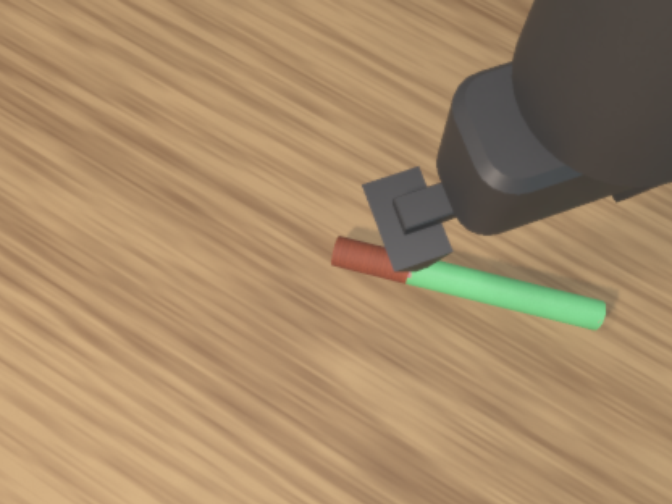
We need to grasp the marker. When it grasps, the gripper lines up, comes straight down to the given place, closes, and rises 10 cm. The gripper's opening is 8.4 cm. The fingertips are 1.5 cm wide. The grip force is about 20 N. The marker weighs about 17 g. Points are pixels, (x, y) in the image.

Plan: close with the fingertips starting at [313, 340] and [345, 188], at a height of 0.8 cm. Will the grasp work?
Yes.
